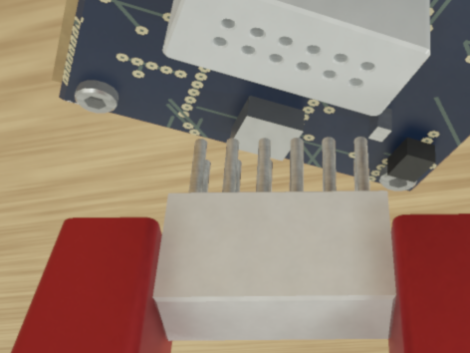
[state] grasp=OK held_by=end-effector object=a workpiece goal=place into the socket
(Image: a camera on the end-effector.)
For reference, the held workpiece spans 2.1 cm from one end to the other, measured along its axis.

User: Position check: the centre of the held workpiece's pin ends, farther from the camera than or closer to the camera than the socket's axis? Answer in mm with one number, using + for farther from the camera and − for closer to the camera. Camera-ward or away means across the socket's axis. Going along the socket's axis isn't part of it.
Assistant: 1.3
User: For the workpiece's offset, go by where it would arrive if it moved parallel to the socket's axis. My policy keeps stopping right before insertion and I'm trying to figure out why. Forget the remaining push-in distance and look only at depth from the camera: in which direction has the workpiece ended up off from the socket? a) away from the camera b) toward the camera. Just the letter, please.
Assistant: a
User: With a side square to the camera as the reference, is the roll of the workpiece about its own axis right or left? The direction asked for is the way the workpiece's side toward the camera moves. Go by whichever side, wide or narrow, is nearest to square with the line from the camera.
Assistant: Left
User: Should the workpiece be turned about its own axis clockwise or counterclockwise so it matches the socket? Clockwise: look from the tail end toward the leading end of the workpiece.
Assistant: Clockwise
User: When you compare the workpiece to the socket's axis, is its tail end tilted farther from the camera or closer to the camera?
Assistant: Closer
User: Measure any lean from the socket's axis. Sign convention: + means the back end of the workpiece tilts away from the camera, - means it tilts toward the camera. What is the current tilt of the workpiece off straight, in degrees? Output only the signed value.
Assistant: -9
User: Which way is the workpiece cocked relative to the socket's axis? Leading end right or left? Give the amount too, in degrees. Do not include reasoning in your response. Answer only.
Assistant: 3° left
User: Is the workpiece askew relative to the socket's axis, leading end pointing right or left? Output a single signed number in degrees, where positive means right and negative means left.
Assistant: -3
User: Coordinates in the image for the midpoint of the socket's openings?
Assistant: [294, 55]
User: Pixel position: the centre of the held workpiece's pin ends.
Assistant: [281, 152]
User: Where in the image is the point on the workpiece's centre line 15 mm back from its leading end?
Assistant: [278, 267]
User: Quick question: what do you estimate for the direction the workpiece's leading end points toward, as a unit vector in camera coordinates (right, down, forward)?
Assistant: [0.00, -0.75, 0.66]
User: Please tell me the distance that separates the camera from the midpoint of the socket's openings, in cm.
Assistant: 9.5 cm
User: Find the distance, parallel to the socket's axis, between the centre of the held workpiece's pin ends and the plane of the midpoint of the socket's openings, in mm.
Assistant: 12.9 mm
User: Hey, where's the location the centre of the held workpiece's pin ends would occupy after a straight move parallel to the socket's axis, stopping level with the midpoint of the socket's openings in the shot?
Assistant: [291, 61]
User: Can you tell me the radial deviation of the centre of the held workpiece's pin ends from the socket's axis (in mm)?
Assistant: 1.3
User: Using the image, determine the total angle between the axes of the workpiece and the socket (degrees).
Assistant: 10
